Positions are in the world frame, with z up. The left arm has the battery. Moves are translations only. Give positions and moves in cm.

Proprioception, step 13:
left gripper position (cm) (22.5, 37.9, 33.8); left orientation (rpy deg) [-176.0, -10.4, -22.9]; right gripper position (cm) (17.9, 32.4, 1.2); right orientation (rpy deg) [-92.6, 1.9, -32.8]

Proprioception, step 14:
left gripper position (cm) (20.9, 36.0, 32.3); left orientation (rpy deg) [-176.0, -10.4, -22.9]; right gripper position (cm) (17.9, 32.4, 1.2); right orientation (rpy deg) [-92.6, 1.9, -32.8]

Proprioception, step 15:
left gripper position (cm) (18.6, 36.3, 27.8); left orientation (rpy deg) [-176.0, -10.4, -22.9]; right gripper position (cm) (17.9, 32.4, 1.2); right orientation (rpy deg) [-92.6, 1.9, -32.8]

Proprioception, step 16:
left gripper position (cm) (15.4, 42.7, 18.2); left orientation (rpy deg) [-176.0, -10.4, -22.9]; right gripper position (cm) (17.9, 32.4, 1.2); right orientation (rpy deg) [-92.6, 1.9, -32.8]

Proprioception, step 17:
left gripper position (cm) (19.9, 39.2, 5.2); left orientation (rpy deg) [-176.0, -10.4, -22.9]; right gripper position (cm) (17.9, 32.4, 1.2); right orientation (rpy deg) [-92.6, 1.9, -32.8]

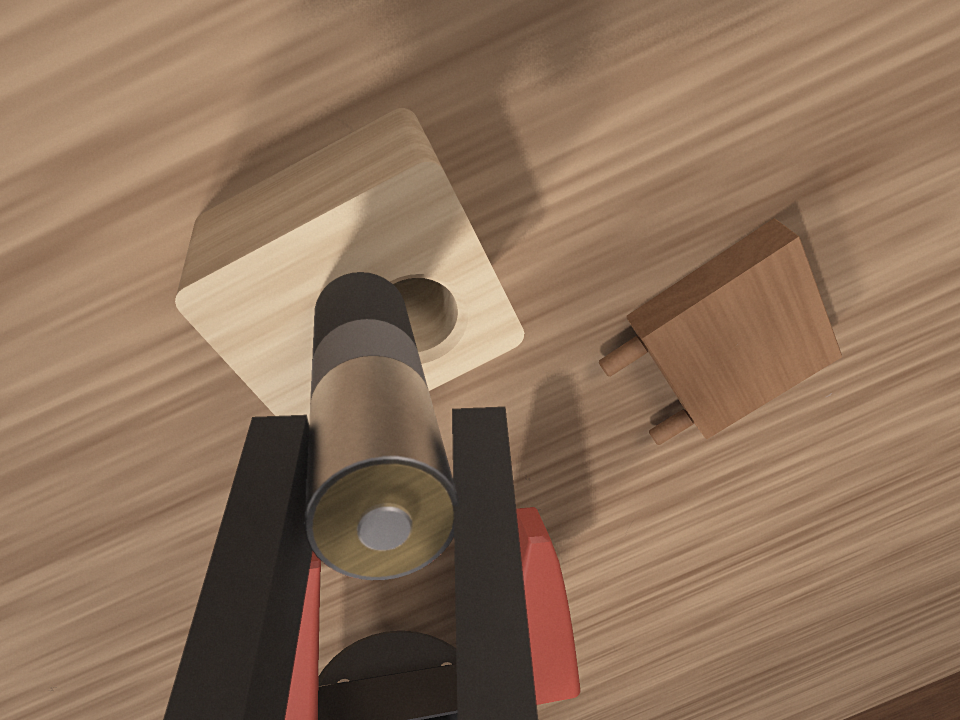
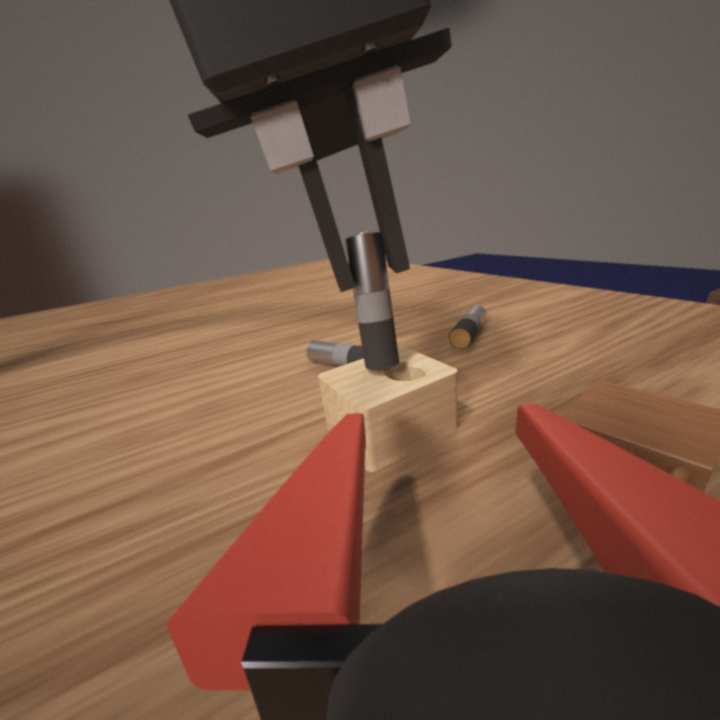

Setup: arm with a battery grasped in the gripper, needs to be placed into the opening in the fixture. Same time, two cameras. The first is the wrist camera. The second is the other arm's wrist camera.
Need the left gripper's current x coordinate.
19.9
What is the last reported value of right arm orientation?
[-92.6, 1.9, -32.8]
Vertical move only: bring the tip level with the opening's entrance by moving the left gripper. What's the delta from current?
(0.0, 0.0, -0.3)
